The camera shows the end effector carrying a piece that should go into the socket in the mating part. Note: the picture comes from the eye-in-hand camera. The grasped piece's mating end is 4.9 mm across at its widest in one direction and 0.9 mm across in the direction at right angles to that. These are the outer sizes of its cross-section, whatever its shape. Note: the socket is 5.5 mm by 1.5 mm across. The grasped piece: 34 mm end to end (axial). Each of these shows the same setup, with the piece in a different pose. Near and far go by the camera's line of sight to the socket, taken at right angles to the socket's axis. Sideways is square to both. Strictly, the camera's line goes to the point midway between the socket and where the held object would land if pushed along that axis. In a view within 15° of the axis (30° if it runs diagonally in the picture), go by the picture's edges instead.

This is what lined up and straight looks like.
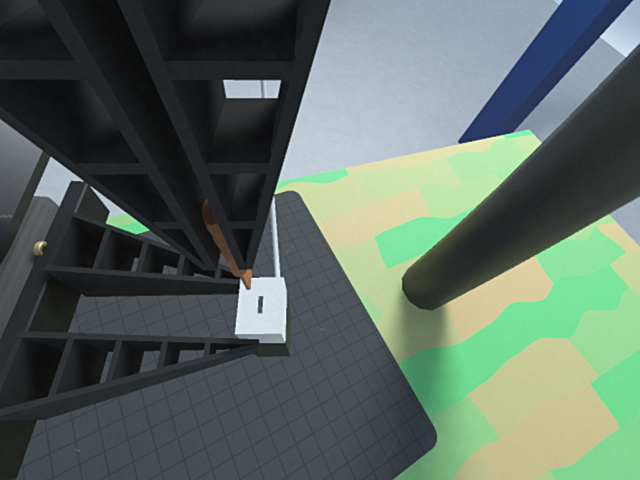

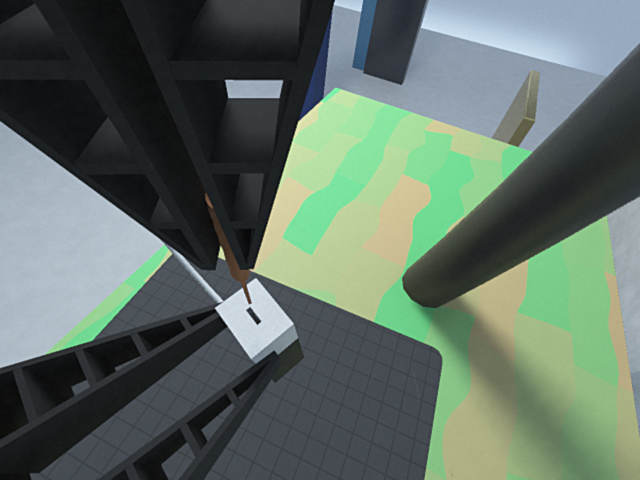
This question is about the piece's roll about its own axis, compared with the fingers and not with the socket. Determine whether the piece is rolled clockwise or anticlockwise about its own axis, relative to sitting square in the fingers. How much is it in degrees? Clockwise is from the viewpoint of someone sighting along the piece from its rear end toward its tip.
Anticlockwise, 24°
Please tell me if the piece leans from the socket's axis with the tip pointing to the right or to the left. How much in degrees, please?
Left, 7°
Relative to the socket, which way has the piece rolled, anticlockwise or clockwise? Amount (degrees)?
Clockwise, 15°
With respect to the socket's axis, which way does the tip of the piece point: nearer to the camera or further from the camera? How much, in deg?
Nearer, 5°
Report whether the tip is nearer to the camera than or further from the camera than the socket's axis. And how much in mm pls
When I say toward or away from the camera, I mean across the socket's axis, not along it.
Further, 1.3 mm
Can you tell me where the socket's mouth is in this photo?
(253, 315)
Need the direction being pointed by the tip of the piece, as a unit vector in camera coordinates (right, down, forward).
[-0.02, 0.64, 0.77]

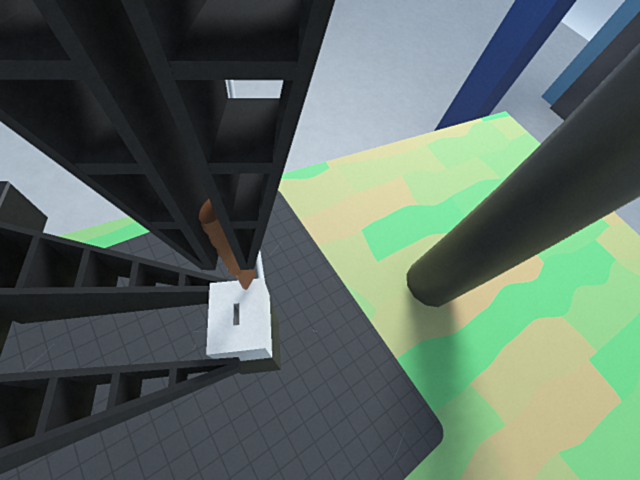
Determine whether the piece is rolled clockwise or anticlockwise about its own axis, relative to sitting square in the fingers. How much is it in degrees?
Clockwise, 26°
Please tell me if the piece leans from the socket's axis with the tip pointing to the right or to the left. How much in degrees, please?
0°
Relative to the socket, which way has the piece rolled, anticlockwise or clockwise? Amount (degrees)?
Clockwise, 31°
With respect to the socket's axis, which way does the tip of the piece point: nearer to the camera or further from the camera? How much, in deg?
0°
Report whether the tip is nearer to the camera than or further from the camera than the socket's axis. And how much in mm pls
Further, 5.0 mm
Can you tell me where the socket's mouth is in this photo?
(236, 314)
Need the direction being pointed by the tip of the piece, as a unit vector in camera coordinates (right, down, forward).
[-0.02, 0.48, 0.88]

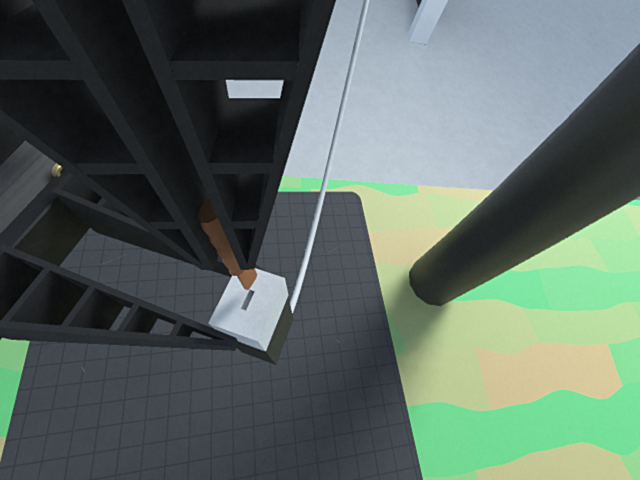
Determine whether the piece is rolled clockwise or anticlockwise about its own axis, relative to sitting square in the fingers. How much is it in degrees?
Clockwise, 28°
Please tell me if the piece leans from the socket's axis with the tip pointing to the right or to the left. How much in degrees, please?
0°
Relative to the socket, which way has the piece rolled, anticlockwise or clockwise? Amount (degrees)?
Clockwise, 8°
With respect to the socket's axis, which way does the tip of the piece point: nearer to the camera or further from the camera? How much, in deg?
Nearer, 1°
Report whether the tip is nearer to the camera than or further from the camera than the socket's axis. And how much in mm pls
Further, 2.1 mm
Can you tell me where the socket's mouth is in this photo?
(247, 299)
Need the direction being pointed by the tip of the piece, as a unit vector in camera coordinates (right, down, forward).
[0.00, 0.49, 0.87]

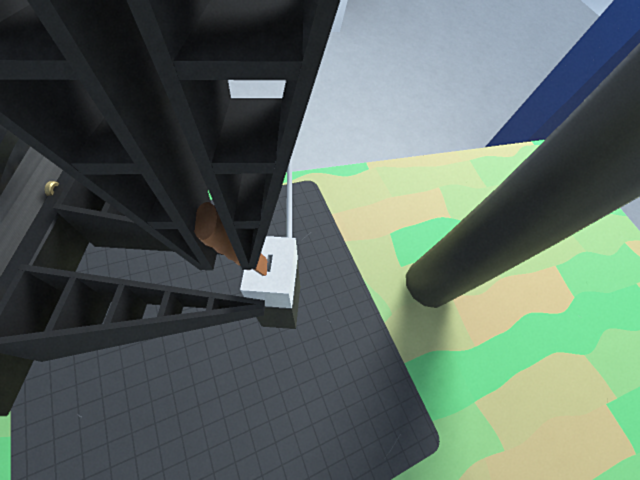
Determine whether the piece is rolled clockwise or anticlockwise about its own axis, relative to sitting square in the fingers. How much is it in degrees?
Anticlockwise, 1°
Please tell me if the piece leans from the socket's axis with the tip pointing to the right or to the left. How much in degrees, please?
Right, 11°
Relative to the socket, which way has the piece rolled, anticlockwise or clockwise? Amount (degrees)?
Anticlockwise, 5°
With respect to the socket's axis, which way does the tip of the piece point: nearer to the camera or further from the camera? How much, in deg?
Further, 7°
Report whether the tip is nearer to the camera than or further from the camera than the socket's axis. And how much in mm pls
Nearer, 5.3 mm
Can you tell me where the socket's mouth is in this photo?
(269, 263)
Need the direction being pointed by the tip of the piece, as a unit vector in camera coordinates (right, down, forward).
[0.13, 0.31, 0.94]

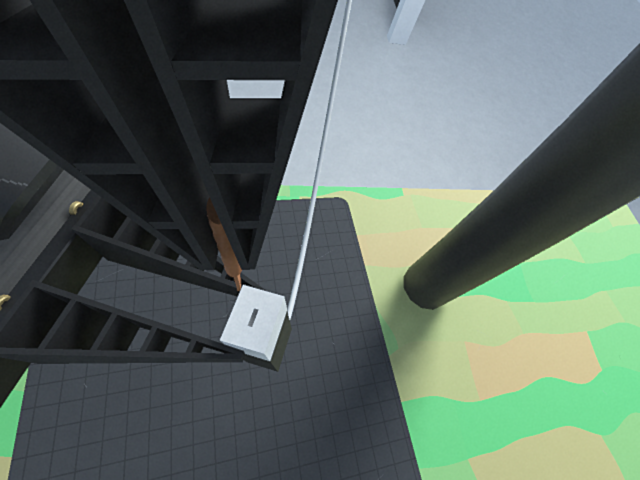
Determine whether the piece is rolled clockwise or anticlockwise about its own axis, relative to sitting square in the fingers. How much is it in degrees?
Anticlockwise, 10°
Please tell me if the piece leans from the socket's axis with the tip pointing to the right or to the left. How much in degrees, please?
Left, 5°
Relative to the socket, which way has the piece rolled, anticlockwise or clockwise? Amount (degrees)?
Anticlockwise, 26°
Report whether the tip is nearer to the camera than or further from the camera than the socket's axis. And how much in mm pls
Further, 3.7 mm
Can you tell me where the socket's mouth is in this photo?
(253, 317)
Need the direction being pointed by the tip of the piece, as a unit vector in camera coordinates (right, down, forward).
[-0.12, 0.49, 0.87]

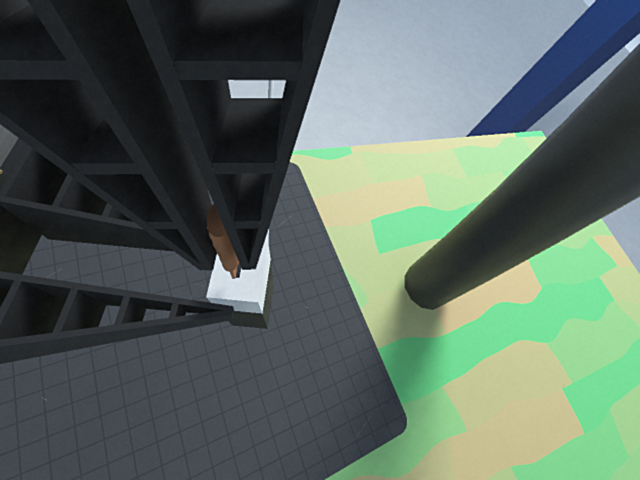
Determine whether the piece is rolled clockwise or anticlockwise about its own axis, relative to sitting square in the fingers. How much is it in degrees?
Clockwise, 2°
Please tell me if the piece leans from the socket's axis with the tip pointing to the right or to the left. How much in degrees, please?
Left, 2°
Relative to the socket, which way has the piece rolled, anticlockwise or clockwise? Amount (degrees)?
Anticlockwise, 4°
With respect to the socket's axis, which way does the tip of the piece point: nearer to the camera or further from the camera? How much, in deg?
Further, 6°
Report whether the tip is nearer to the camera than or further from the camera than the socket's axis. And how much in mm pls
Nearer, 2.1 mm
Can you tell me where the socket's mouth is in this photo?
(238, 268)
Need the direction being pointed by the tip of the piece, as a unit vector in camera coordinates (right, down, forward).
[-0.17, 0.34, 0.92]

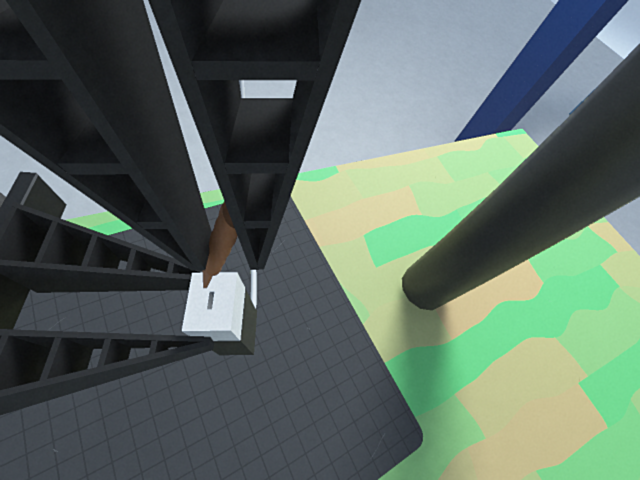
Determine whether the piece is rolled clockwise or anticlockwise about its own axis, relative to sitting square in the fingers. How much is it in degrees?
Anticlockwise, 11°
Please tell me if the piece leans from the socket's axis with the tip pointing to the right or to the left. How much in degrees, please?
Left, 24°
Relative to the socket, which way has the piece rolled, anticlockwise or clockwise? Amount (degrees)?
Anticlockwise, 10°
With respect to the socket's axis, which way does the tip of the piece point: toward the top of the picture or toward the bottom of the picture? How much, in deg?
Down, 1°
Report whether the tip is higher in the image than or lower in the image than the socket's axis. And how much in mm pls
Lower, 0.2 mm
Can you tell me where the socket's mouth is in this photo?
(210, 300)
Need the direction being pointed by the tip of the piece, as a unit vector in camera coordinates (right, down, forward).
[-0.43, 0.45, 0.79]
